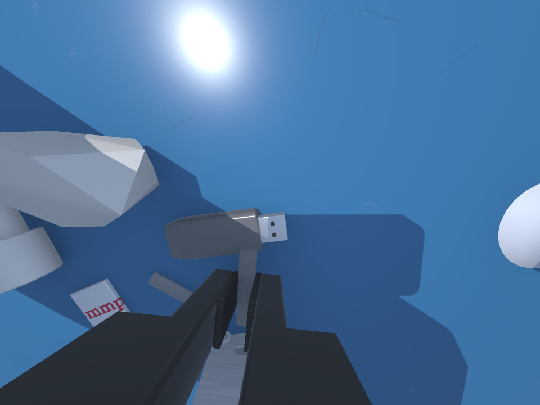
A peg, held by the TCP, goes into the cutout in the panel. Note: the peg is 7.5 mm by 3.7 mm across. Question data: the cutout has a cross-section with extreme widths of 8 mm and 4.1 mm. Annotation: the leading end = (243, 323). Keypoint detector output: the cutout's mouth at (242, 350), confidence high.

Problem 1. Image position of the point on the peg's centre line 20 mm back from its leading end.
(246, 285)
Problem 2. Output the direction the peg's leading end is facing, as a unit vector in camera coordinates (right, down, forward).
[-0.08, 0.97, 0.24]
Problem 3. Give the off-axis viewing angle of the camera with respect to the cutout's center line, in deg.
42
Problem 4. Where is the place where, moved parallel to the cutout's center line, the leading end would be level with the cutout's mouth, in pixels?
(242, 341)
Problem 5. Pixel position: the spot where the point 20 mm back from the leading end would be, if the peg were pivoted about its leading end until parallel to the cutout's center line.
(246, 285)
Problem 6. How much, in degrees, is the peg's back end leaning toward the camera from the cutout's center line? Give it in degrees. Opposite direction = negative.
0
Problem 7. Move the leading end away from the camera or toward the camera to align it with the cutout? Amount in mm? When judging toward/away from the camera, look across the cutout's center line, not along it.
4.9 mm toward
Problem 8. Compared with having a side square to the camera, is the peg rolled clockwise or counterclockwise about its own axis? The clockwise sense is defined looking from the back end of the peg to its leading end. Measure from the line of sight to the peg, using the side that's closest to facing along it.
clockwise
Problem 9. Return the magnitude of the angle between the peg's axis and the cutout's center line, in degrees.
0
